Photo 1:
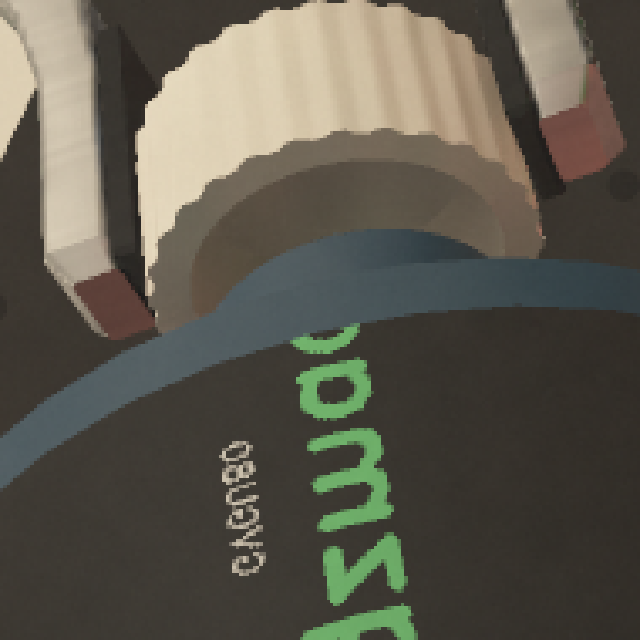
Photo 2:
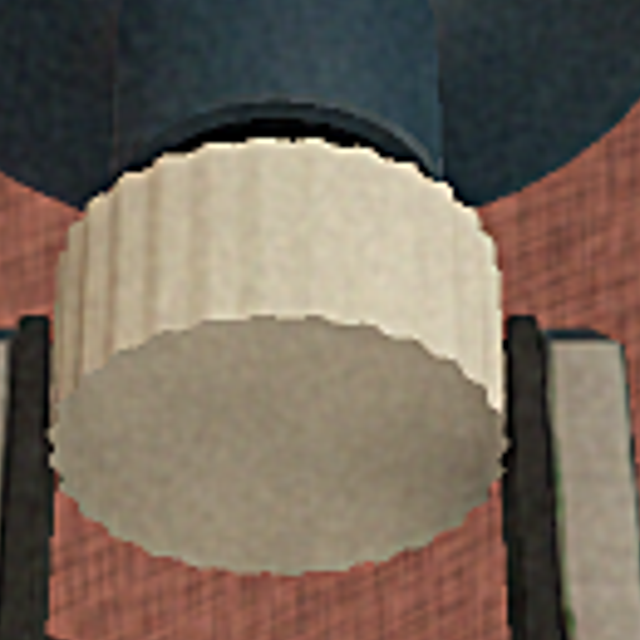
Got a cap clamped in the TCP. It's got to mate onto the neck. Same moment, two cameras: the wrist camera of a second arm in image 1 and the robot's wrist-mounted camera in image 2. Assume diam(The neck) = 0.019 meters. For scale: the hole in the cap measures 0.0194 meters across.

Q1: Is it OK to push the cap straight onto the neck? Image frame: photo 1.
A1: Yes. It's lined up and straight, so slide it straight on.
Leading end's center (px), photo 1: (349, 272)
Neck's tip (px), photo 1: (362, 334)
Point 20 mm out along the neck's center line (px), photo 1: (320, 107)
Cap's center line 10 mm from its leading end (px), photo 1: (329, 158)
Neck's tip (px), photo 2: (276, 208)
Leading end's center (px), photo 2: (277, 280)
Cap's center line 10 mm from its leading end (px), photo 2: (277, 428)
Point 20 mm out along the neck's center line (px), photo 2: (276, 504)
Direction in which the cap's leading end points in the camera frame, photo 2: [0.00, -0.79, 0.61]
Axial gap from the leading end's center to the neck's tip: 5 mm
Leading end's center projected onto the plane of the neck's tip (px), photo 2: (277, 208)
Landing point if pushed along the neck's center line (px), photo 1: (361, 335)
